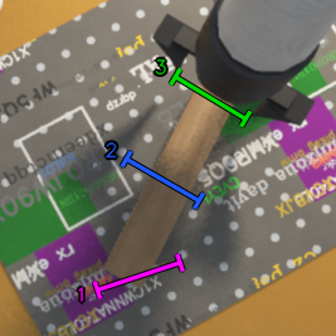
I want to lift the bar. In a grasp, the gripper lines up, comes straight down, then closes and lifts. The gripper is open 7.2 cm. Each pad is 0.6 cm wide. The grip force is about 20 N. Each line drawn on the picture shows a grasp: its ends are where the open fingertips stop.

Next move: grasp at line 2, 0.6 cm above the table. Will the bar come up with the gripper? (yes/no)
yes
